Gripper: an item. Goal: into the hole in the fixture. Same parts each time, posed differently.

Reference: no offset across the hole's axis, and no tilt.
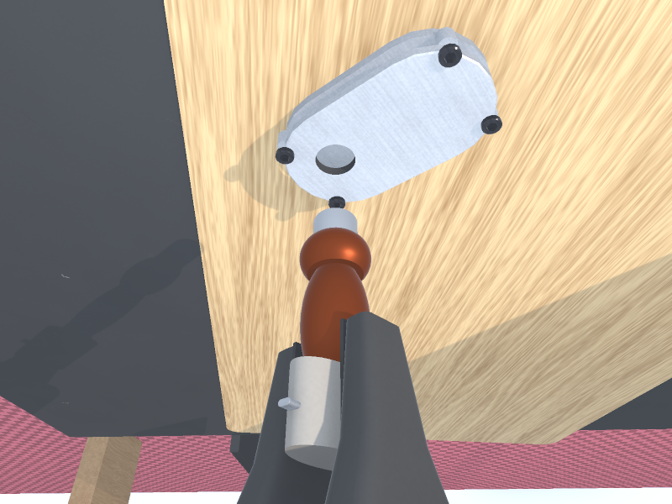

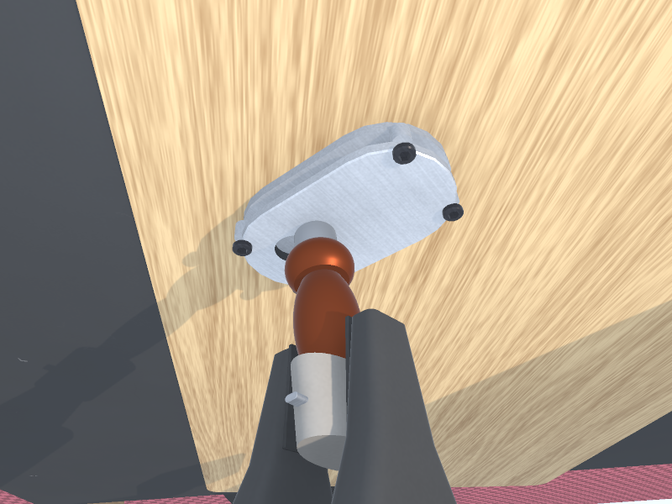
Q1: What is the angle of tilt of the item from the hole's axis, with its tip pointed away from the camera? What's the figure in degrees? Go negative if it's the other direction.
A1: 4

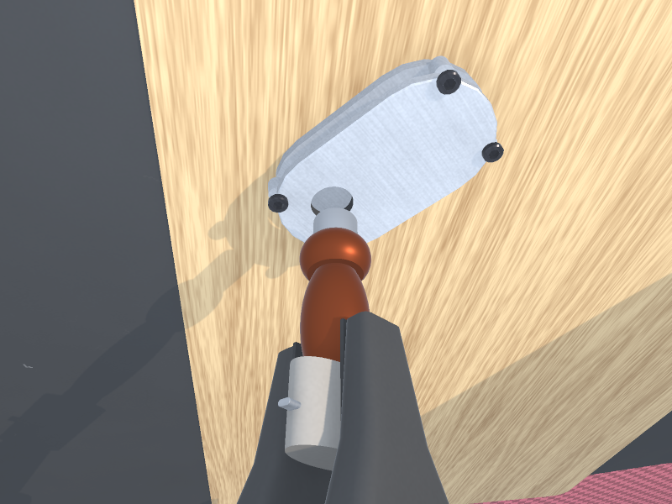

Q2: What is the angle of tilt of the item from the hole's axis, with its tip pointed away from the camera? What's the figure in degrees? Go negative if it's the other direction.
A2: -7

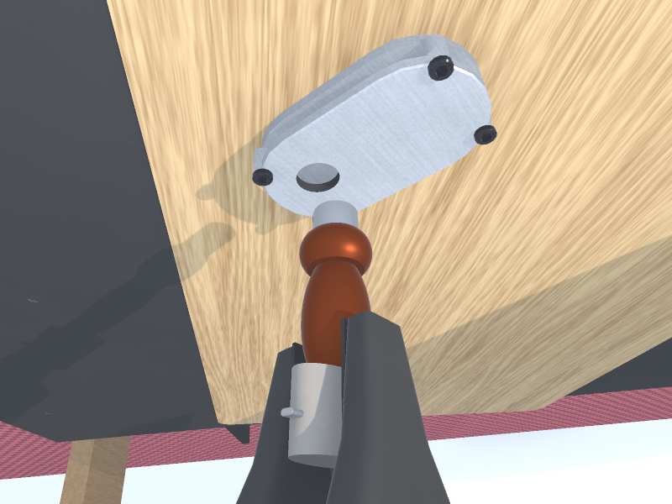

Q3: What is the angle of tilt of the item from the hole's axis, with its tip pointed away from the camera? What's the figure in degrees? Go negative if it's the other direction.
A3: -1

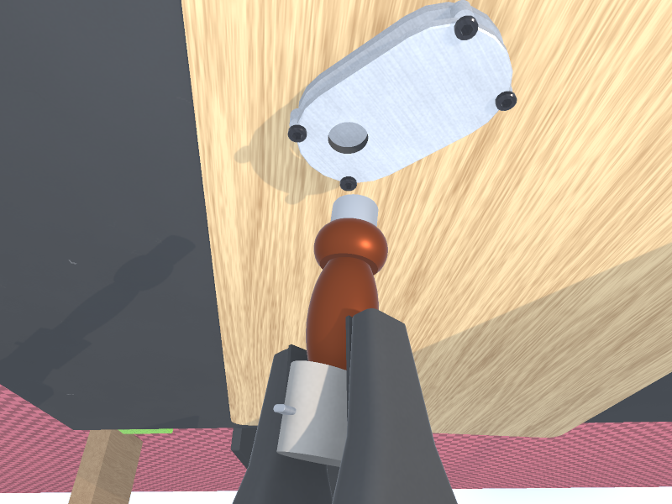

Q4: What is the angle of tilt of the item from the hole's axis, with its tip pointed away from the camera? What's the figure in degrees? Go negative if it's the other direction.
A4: -9

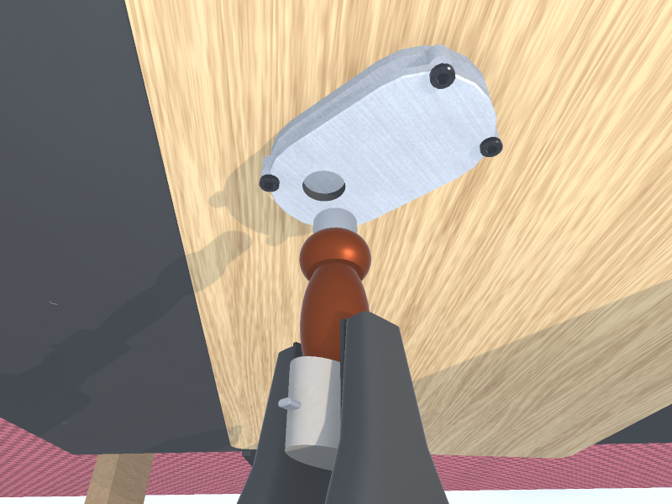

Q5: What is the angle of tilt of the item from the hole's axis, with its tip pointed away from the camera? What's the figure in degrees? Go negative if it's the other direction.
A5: 0

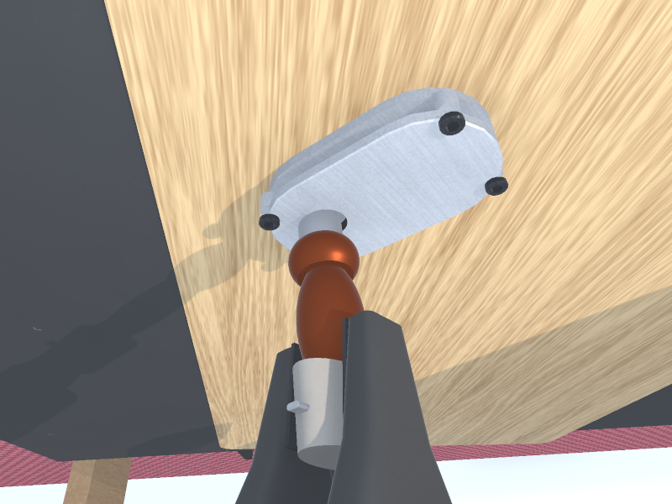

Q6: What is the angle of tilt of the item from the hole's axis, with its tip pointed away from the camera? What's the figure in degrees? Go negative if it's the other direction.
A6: 4

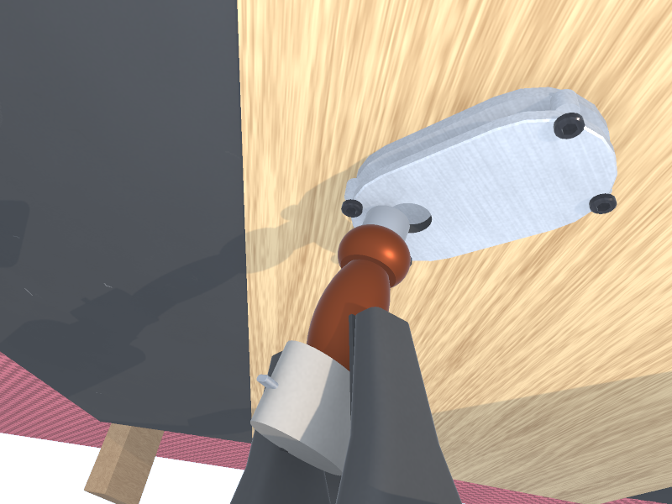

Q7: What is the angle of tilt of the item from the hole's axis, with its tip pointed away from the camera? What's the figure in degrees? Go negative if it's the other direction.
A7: -1
